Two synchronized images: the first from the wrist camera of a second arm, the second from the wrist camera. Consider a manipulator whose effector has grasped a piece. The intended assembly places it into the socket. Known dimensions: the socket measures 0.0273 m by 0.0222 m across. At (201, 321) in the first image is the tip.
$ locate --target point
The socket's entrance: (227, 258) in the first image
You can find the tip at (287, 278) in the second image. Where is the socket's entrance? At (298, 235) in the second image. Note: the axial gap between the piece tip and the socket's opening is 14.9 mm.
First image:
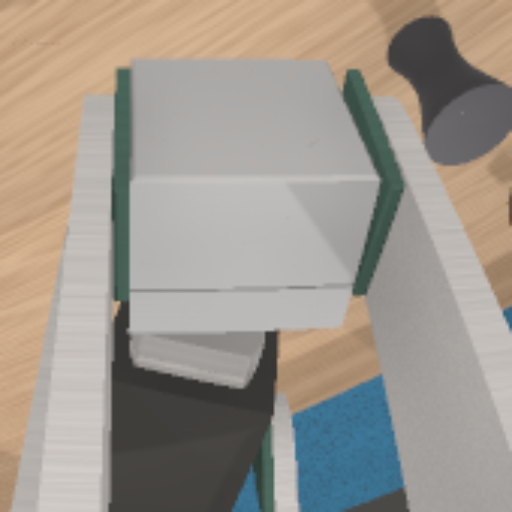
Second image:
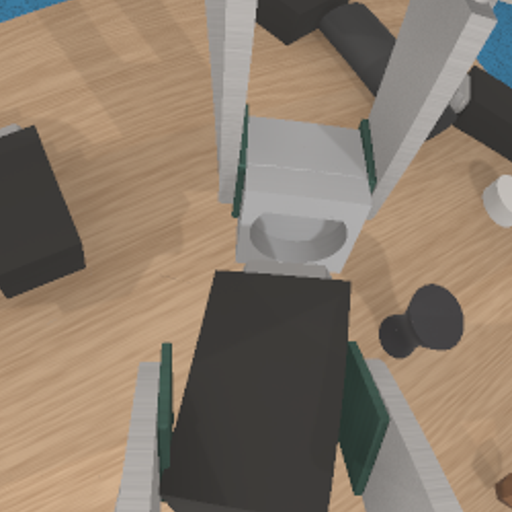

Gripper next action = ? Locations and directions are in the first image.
Tilt the piece's rear end 6° right and 6° away from the camera, pivoting on its tip. Turn it 12° clockwise, as seen from its rear end. Move the piece 3.1 mm right and 1.6 mm away from the camera. Then guide it straight in.
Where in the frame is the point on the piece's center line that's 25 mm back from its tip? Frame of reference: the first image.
(177, 408)
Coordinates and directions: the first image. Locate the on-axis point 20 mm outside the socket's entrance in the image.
(217, 335)
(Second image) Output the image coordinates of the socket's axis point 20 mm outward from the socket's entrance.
(299, 299)
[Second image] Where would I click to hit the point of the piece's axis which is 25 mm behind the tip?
(274, 363)
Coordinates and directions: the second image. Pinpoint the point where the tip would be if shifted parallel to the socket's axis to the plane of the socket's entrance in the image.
(287, 232)
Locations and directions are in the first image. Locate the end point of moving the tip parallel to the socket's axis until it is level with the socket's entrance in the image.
(208, 263)
